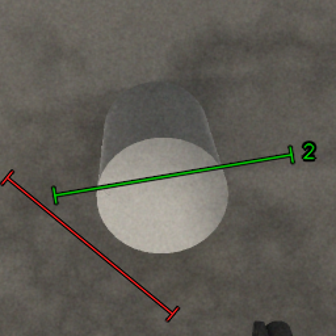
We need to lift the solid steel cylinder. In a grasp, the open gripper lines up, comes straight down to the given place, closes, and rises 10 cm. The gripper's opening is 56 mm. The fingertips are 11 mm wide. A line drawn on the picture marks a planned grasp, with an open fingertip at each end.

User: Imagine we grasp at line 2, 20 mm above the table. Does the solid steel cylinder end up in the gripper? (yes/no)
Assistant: yes
